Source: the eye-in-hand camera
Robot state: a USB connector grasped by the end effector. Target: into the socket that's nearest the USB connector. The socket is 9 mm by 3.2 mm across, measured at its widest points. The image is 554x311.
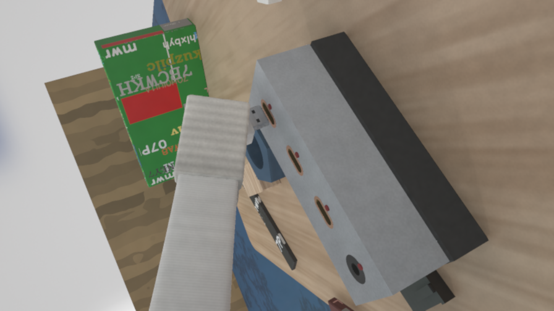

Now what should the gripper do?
It's lined up and straight, so guide it straight in.
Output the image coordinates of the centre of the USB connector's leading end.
(264, 115)
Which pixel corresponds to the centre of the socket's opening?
(268, 113)
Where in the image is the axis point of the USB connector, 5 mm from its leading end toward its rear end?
(250, 119)
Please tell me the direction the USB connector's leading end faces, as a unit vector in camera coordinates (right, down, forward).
[0.88, -0.35, 0.34]
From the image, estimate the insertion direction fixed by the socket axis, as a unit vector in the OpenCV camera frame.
[0.88, -0.35, 0.34]
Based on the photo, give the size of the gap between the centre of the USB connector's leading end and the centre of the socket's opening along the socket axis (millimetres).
2
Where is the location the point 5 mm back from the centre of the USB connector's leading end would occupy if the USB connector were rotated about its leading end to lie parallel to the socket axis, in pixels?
(250, 119)
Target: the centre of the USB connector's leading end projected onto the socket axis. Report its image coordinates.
(264, 115)
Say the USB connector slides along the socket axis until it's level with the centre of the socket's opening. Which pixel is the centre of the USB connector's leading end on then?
(268, 113)
